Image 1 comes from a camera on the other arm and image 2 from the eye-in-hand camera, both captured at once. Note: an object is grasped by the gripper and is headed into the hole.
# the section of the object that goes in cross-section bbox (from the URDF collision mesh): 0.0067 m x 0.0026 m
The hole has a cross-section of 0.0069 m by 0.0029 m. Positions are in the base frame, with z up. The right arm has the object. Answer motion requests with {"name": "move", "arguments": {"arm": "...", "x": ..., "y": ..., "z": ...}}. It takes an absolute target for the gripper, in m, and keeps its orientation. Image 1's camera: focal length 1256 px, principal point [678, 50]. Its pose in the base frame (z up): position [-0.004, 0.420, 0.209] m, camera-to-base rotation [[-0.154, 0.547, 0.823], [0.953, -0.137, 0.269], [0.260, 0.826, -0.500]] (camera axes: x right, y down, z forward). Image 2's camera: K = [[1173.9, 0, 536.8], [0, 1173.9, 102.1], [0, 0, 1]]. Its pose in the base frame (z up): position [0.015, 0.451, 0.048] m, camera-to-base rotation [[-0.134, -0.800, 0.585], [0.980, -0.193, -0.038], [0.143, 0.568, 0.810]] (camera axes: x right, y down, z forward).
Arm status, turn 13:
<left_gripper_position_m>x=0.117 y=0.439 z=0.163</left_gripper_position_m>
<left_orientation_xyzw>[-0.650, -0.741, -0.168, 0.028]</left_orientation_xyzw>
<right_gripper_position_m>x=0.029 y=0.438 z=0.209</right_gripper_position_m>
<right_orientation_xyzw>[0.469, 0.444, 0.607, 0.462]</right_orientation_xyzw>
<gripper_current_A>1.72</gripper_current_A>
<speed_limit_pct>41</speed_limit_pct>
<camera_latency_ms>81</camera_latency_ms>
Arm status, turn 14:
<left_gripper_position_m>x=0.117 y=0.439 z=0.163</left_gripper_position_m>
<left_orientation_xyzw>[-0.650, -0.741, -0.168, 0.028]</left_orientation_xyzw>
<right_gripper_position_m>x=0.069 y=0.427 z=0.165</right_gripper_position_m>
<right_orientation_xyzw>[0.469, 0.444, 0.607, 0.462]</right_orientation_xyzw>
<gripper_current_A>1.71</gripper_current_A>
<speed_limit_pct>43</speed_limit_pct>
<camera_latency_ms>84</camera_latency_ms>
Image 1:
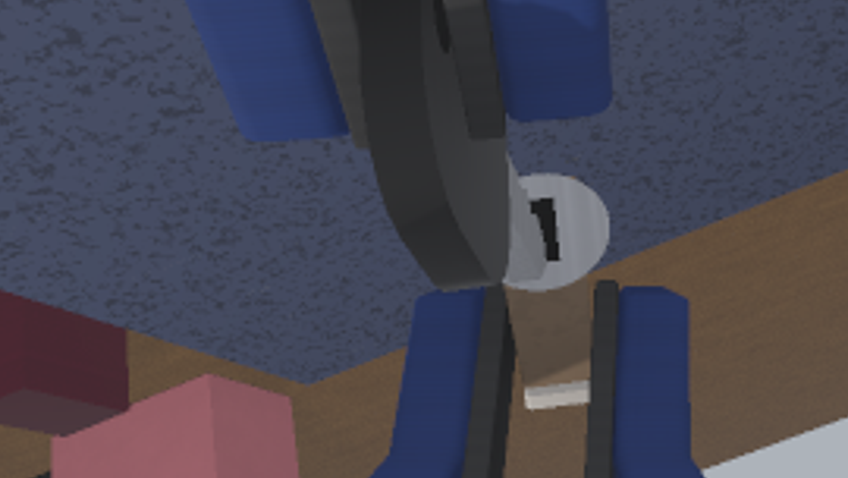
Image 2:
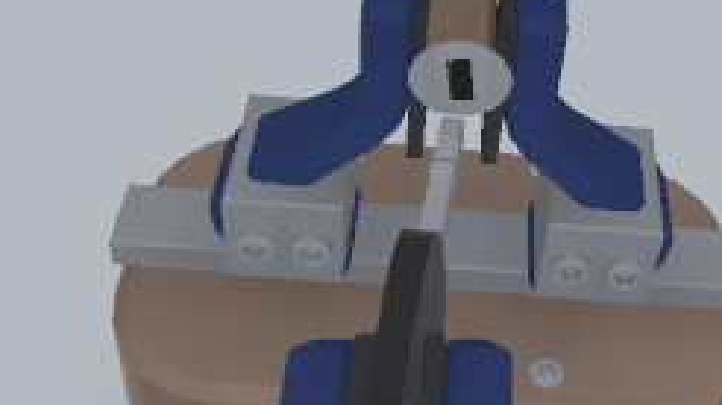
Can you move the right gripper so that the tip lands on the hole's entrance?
{"name": "move", "arguments": {"arm": "right", "x": 0.072, "y": 0.429, "z": 0.161}}
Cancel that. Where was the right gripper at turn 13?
x=0.029 y=0.438 z=0.209
